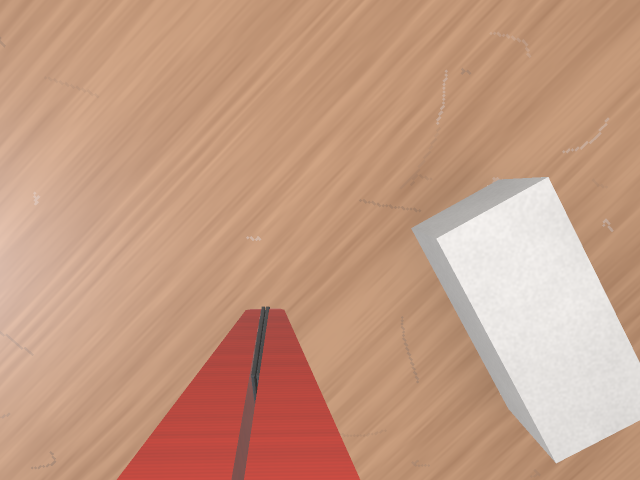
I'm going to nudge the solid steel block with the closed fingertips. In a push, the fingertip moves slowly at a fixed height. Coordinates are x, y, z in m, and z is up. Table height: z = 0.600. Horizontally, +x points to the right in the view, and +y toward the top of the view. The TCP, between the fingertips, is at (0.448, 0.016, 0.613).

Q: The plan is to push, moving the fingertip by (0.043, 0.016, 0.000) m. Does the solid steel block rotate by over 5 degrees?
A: Yes.
